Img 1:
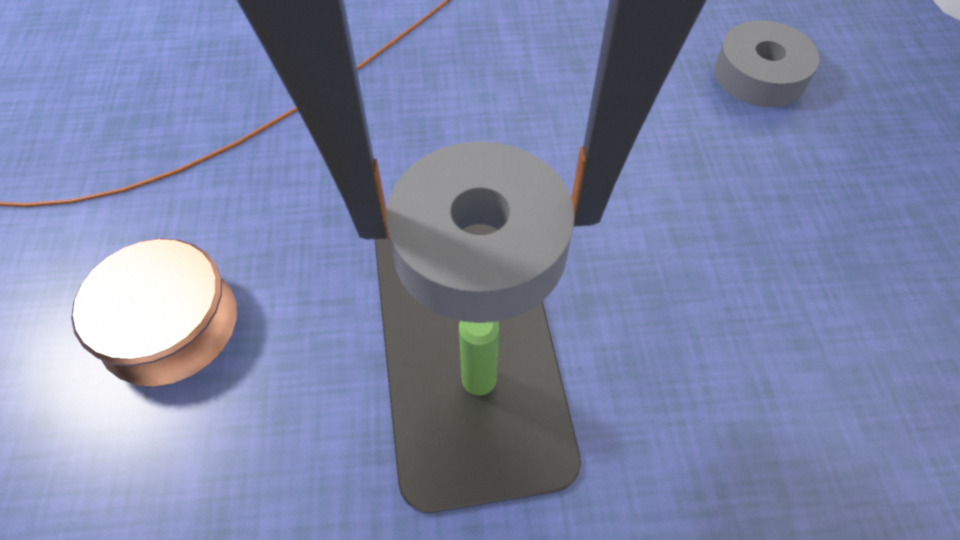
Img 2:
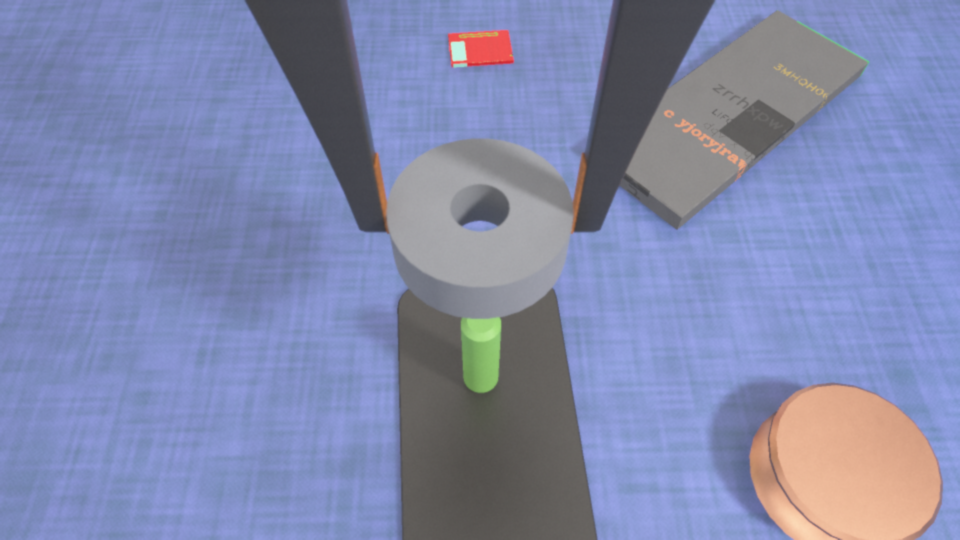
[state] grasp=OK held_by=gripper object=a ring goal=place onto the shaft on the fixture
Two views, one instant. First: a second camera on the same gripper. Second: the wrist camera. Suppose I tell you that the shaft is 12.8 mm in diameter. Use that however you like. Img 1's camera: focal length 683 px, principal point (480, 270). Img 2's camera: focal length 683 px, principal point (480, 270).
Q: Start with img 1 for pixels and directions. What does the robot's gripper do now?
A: It's lined up and straight, so slide it straight on.
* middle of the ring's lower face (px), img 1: (480, 246)
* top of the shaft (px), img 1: (479, 323)
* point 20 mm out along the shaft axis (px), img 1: (479, 291)
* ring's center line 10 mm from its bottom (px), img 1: (480, 224)
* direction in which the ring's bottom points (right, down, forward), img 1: [0.00, 0.54, 0.84]
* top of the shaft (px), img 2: (481, 320)
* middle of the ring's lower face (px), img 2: (480, 243)
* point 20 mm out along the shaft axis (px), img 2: (481, 287)
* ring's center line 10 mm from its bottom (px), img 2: (480, 220)
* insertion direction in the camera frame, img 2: [0.00, 0.54, 0.84]
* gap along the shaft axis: 0.0426 m
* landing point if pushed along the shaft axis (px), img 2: (480, 320)
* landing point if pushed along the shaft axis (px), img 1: (480, 323)
